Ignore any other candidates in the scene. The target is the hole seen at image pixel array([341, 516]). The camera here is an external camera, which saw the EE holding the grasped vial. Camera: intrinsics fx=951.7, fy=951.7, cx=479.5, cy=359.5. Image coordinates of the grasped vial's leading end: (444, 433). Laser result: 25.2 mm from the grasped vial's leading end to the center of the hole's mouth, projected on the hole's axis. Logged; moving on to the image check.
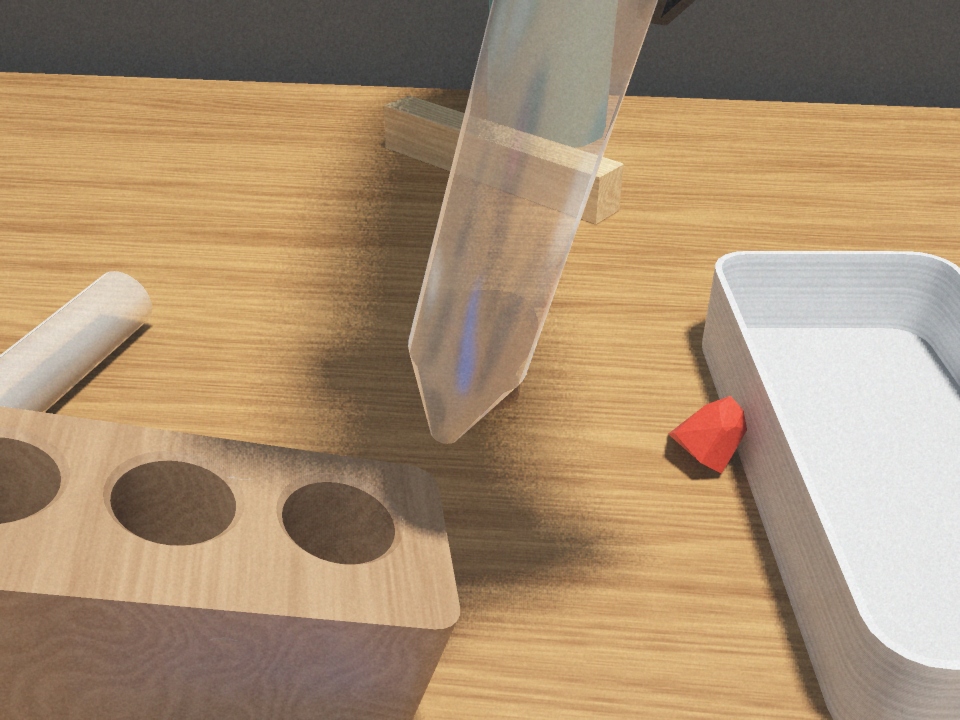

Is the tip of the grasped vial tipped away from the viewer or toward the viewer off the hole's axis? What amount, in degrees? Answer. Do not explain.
6° away

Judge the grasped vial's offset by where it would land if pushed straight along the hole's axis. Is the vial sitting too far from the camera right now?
Yes

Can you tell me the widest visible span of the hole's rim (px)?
115

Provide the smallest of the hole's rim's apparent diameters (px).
78

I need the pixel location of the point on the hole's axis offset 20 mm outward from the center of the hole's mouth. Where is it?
(362, 450)

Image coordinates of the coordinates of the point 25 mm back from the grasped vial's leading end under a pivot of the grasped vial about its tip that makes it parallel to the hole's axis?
(479, 343)

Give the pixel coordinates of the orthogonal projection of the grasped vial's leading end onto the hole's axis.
(368, 432)

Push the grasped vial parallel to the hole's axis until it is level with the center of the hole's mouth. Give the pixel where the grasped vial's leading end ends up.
(413, 514)
